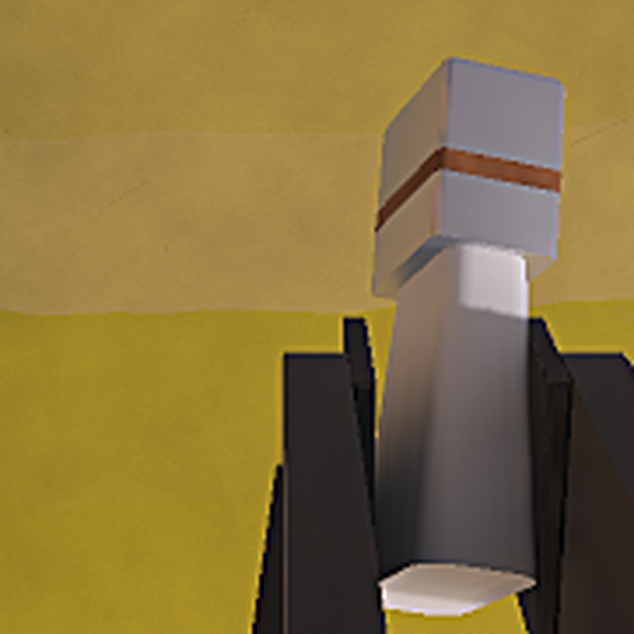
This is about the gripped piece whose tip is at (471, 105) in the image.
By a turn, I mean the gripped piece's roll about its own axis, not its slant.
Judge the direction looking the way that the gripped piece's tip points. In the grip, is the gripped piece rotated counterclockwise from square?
no
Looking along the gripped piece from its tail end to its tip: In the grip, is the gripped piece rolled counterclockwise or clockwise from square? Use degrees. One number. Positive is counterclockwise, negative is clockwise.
-15.7
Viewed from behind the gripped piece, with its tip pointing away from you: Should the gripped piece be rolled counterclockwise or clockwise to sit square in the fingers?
counterclockwise
